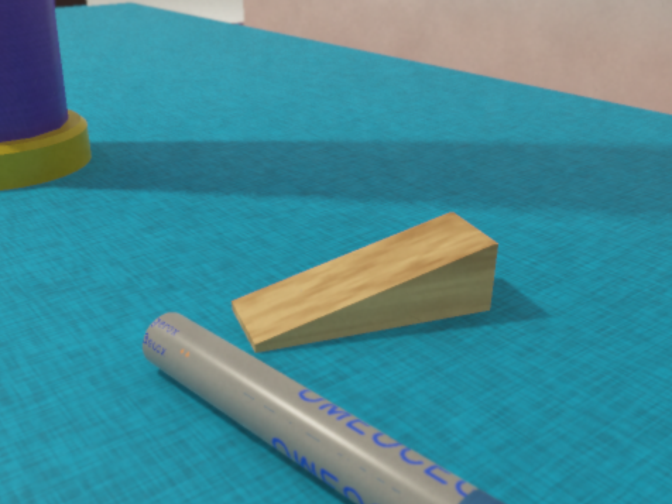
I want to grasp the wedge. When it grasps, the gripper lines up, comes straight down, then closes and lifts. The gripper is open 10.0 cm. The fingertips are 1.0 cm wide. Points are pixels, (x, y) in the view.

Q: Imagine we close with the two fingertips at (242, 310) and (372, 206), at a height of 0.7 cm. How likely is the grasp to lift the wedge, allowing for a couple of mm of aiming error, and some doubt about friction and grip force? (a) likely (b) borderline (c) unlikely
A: c
